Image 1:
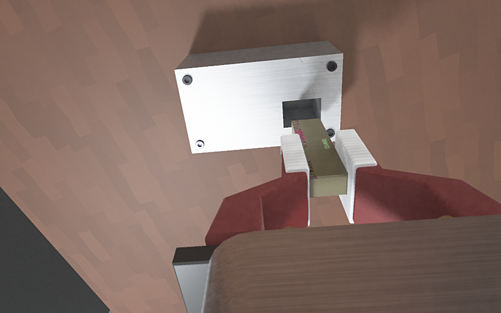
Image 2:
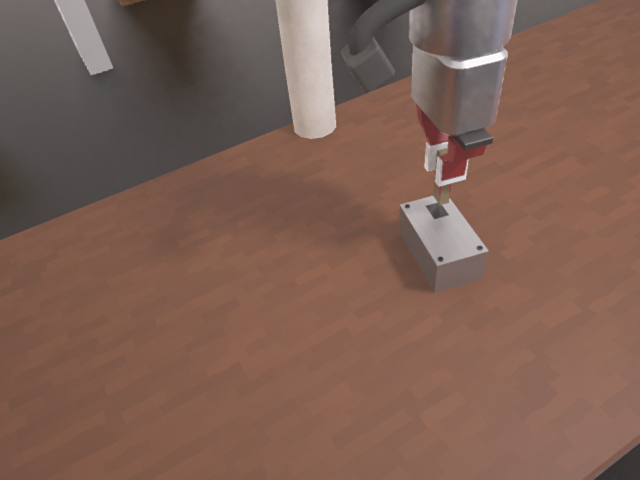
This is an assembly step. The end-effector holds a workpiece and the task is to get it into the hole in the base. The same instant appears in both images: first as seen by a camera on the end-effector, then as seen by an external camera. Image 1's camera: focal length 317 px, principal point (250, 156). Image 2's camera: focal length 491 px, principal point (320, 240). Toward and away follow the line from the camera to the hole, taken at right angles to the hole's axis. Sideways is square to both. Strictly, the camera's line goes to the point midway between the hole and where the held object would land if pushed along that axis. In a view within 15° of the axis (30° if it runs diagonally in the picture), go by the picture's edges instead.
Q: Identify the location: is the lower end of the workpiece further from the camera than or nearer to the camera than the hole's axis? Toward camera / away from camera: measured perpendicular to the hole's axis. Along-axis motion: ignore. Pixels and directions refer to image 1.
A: further
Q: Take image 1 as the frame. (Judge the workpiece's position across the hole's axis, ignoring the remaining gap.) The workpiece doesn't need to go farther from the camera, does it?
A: No, it doesn't.
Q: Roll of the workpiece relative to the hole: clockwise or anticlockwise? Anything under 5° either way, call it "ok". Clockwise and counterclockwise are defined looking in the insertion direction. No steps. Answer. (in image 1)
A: ok
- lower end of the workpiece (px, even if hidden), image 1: (305, 127)
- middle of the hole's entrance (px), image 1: (301, 113)
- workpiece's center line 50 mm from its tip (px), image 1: (326, 182)
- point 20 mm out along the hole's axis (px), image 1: (307, 128)
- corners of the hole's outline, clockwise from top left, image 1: (282, 101), (321, 97), (320, 124), (283, 128)
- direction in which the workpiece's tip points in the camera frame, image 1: [0.00, -0.49, 0.87]
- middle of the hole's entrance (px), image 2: (437, 210)
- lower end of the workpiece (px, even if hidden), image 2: (440, 199)
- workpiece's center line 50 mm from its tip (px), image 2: (445, 155)
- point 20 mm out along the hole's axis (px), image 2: (438, 194)
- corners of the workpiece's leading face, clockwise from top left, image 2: (433, 196), (441, 194), (447, 203), (439, 205)
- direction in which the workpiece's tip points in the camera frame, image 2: [0.10, 0.70, 0.71]
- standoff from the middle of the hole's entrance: 12 mm
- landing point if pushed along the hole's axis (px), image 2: (439, 209)
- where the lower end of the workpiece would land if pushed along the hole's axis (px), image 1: (302, 118)
